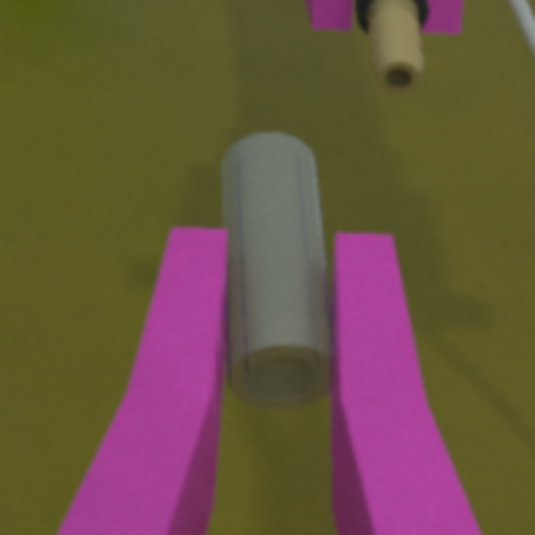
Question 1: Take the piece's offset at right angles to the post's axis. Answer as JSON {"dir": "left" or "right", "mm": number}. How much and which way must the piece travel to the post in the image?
{"dir": "right", "mm": 18.9}
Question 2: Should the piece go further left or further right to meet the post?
right
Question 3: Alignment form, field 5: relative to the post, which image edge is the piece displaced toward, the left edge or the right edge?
Left edge
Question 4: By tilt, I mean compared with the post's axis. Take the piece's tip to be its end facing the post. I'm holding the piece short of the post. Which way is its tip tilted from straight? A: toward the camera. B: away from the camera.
A
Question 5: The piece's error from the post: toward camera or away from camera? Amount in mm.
Toward camera, 1.4 mm.
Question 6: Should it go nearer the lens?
No
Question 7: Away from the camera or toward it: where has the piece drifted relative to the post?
Toward it
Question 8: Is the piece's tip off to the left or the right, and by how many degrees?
The left, 4°
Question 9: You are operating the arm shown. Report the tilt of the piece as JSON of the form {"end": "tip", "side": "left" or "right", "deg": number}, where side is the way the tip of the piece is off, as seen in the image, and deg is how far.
{"end": "tip", "side": "left", "deg": 4}
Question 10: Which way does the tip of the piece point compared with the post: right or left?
Left
